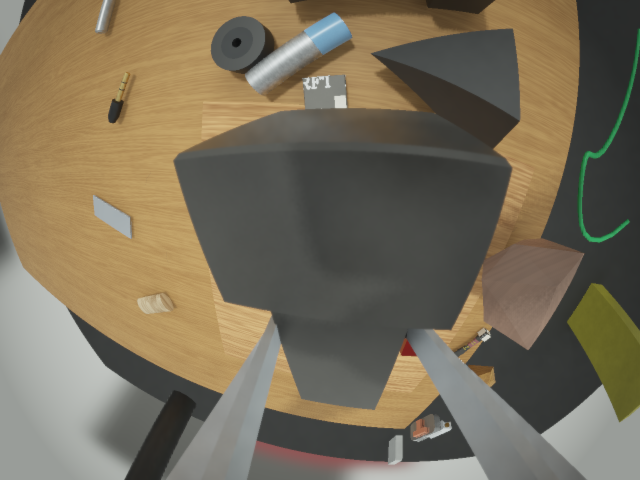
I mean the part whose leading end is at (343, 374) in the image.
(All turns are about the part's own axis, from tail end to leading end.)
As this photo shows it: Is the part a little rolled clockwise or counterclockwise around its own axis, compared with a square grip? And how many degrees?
clockwise, 13°
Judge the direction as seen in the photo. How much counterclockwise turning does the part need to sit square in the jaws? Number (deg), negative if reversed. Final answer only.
13
